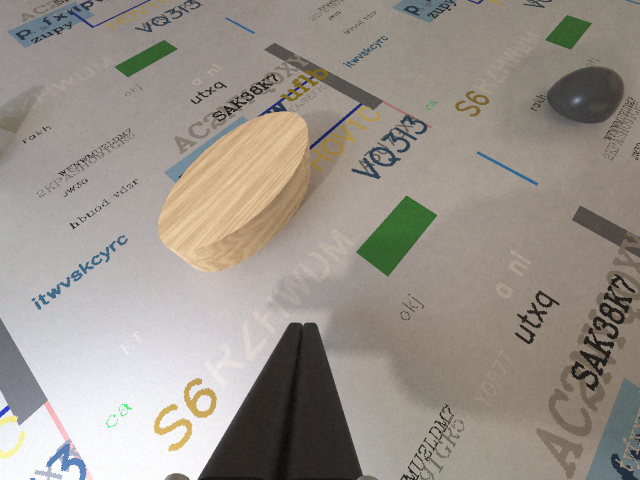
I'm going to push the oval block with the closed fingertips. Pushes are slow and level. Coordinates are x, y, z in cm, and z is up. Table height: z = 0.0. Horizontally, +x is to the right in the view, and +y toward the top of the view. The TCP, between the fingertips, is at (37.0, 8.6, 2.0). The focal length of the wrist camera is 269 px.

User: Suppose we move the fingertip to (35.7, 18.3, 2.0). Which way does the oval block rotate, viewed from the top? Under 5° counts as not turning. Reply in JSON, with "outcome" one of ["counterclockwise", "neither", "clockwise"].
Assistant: {"outcome": "counterclockwise"}

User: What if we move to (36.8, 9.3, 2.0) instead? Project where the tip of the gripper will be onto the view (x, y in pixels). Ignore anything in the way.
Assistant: (298, 312)

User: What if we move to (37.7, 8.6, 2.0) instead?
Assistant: (320, 328)

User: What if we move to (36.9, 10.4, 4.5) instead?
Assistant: (296, 268)

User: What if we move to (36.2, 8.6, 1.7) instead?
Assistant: (284, 329)

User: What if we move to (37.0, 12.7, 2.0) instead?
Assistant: (305, 240)
